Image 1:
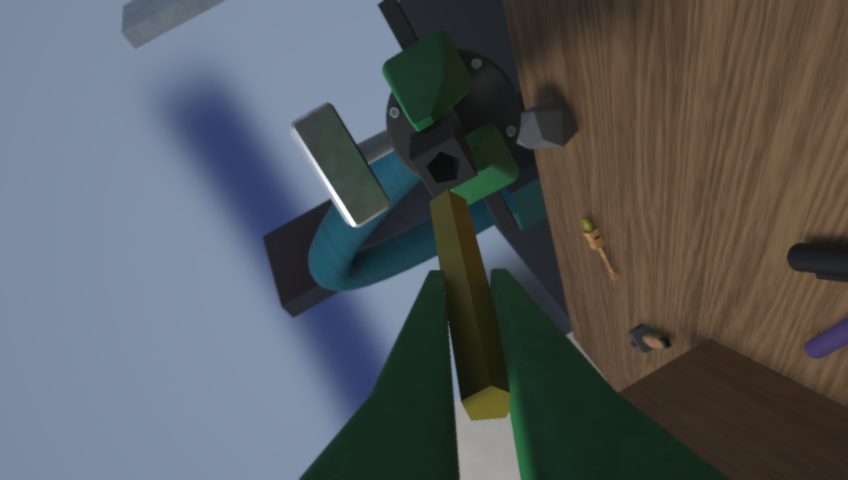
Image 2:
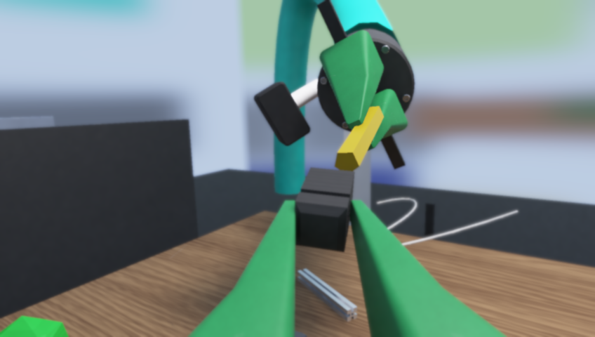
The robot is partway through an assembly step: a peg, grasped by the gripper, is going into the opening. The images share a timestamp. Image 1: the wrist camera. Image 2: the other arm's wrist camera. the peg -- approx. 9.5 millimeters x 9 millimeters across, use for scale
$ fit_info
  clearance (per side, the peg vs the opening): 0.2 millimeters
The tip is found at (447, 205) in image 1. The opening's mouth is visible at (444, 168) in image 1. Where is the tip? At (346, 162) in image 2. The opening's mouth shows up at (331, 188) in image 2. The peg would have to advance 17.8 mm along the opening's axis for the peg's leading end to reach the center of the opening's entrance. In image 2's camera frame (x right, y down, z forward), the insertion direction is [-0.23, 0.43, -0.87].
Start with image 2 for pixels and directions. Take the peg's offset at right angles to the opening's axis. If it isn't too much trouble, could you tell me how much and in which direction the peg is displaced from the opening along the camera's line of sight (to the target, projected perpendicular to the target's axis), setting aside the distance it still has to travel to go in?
2.0 mm toward the camera

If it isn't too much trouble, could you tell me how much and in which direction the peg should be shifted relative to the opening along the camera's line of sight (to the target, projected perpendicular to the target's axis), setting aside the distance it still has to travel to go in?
2.0 mm away from the camera

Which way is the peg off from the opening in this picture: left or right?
right

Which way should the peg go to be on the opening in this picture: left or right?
left

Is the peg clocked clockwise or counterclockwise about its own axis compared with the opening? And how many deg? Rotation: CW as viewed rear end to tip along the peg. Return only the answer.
clockwise, 10.2 deg

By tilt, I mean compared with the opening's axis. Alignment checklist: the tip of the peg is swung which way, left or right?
left

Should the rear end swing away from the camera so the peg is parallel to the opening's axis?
yes

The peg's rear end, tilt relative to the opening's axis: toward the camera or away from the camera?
toward

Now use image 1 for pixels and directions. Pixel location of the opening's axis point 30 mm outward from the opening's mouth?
(450, 216)

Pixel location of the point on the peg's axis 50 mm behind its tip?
(479, 356)

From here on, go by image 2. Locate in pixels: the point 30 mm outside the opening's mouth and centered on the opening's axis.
(342, 152)

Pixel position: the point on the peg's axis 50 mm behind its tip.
(370, 120)

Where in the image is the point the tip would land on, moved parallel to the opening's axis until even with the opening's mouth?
(340, 185)

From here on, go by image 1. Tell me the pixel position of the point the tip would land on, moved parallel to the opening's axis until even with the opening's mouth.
(444, 178)

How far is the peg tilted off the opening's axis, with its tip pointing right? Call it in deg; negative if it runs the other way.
-2.3
